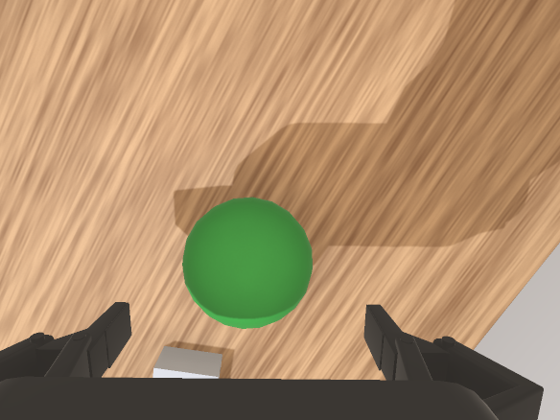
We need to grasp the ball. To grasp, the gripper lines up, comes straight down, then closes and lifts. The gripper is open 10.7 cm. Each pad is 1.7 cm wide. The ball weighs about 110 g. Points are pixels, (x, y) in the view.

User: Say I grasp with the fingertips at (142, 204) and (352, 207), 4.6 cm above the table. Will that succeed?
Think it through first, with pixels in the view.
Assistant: Way in: clear.
The fingers overlap it by 1.4 cm from their tips.
They meet a corner or a slope.
That's too steep for friction to hold.
Answer: No.
